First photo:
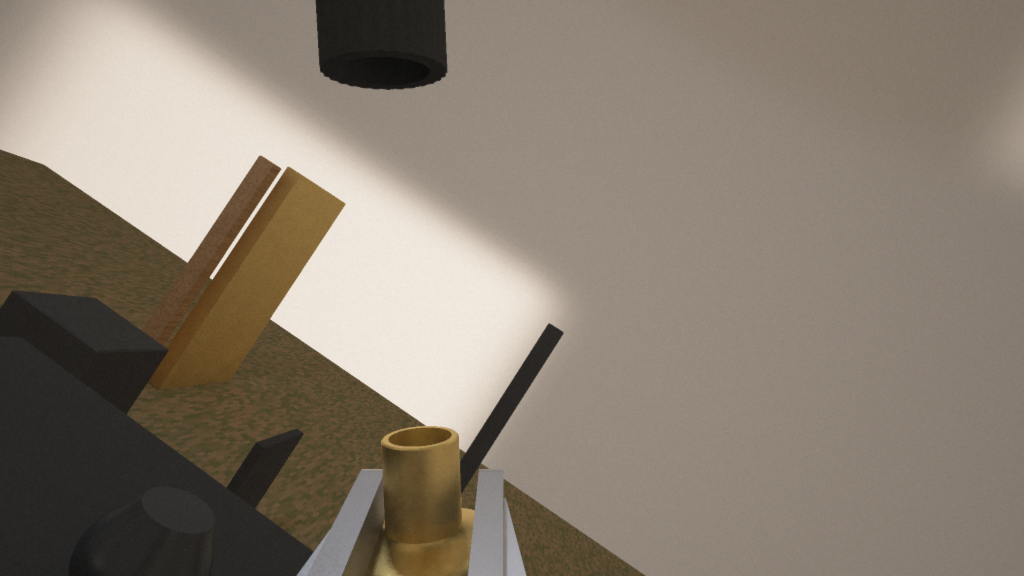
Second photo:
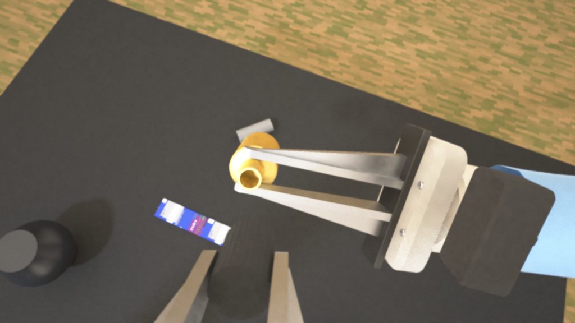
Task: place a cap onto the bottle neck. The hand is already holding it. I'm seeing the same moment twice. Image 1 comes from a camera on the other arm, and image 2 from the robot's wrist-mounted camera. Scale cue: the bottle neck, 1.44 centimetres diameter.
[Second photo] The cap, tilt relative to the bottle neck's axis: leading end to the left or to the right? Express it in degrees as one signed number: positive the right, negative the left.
-0.4

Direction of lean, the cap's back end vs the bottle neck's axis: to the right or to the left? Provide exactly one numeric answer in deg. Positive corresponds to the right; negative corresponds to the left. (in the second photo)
0.4

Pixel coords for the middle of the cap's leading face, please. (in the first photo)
(384, 72)

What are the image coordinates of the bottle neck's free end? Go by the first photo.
(420, 436)

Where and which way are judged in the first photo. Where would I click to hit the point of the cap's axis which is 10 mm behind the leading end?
(381, 10)

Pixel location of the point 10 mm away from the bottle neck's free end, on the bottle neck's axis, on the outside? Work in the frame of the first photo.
(417, 383)

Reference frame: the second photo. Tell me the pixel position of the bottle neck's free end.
(249, 179)

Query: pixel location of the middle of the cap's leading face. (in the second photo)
(250, 242)

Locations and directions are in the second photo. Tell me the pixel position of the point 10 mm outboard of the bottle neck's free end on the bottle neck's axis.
(247, 185)

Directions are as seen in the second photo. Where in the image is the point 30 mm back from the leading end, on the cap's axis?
(239, 292)

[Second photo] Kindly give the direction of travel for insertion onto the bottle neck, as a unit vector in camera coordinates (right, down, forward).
[0.02, -0.28, 0.96]

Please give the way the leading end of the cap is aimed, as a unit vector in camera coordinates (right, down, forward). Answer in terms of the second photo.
[0.02, -0.29, 0.96]

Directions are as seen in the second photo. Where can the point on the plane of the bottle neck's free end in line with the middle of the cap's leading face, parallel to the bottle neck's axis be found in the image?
(264, 185)

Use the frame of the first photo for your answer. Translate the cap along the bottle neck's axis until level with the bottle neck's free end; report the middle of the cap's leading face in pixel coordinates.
(402, 453)
